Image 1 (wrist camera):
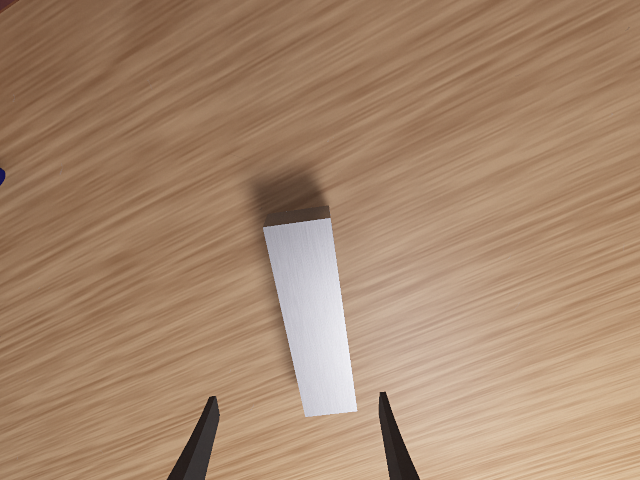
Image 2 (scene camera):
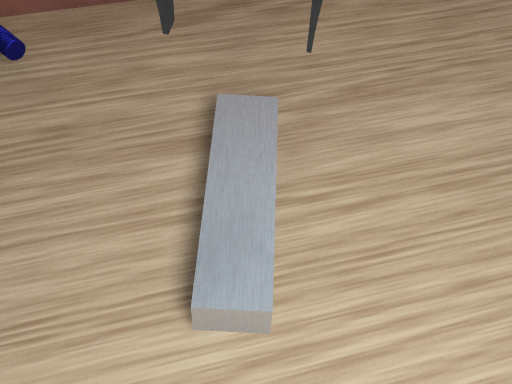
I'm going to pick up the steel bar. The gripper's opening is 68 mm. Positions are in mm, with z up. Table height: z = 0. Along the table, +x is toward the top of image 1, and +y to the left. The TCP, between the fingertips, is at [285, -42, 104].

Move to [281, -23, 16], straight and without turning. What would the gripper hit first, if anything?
The steel bar

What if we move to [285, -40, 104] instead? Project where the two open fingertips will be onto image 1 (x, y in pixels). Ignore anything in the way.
[215, 405] and [375, 401]

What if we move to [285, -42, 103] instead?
[218, 404] and [378, 400]

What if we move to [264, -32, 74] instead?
[217, 388] and [347, 385]

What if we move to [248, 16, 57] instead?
[147, 385] and [263, 382]

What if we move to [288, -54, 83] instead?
[254, 364] and [398, 360]

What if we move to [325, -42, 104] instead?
[205, 328] and [386, 323]

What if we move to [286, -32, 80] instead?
[211, 362] and [351, 359]

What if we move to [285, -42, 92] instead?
[224, 383] and [374, 379]
